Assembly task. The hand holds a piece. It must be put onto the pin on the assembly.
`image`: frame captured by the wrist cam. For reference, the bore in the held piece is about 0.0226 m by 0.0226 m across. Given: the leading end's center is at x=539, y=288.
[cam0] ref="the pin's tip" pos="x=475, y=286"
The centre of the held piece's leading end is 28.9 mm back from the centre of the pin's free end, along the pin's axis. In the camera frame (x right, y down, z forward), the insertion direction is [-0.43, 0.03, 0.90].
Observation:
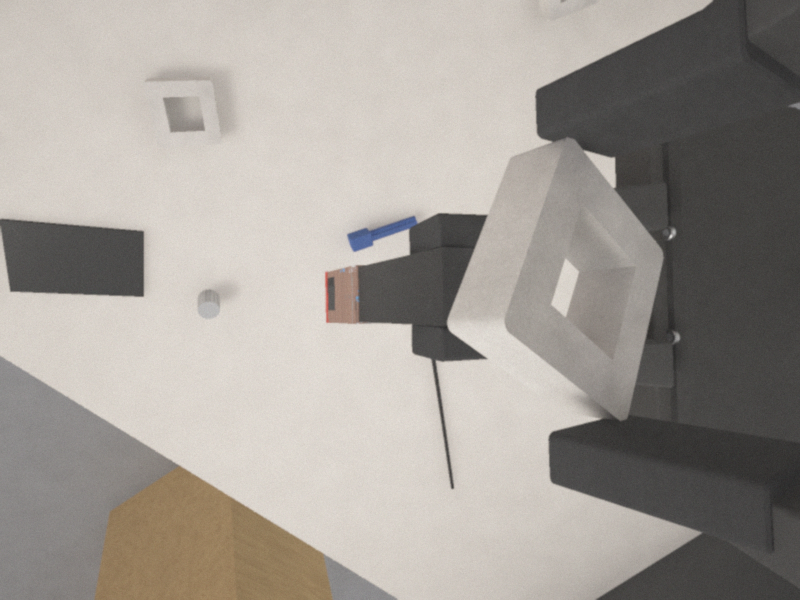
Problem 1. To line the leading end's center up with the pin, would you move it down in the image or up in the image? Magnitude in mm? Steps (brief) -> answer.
Leading end at x=539, y=288, pin at x=475, y=286
Gap along the axis ≈ 28.9 mm
Pushed straight on, it lands at x=465, y=292
Its miss has a component of 5.6 px down in the image
Scale that way ≈ 3.64 px/mm
Offset = 5.6 / 3.64 = 1.5 mm
Final answer: Up, 1.5 mm

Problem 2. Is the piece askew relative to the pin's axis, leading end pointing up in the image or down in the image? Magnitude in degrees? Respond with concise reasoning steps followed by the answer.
Leading end at x=539, y=288
10 mm back along its center line: x=580, y=284
If it were straight, that would be at x=573, y=285
The difference has a component of 0.6 px up in the image
At about 4.93 px/mm, that's 0.6 / 4.93 = 0.1 mm
Its back end leans asin(0.1 / 10) = 1° that way, so its leading end points down in the image
Final answer: Down, 1°

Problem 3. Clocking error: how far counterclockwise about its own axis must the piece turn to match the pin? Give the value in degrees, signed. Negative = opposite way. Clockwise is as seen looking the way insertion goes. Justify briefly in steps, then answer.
Across its leading end, its midline runs from x=511, y=376 to x=564, y=211
Matched to the pin, that would run from x=544, y=384 to x=534, y=193
So it's rolled about 31° clockwise
Final answer: 31

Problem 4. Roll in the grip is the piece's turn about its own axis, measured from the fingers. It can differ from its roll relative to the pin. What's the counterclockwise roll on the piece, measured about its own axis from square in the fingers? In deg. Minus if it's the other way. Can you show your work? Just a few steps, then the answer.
Across its leading end, its midline runs from x=511, y=376 to x=564, y=211
Square in the fingers, that would run from x=544, y=384 to x=534, y=193
So it's rolled about 31° clockwise
Final answer: -31

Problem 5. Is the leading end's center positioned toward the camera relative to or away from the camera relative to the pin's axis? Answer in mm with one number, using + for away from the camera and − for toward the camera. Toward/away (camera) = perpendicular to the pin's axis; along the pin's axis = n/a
-3.4

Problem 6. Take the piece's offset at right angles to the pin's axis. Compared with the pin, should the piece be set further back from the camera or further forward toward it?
Further back

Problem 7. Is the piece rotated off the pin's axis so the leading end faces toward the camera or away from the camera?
Toward

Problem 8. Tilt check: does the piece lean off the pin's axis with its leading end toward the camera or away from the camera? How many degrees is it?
Toward, 11°

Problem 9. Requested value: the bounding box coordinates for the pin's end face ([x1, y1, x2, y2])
[441, 247, 507, 326]

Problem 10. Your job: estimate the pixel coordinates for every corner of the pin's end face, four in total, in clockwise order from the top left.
x=441, y=247, x=505, y=249, x=507, y=323, x=443, y=326

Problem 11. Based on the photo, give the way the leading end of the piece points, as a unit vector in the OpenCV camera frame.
[-0.60, 0.06, 0.80]

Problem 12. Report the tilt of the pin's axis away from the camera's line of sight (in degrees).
35°

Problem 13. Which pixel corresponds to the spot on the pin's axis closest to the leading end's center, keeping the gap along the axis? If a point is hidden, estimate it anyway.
x=550, y=280
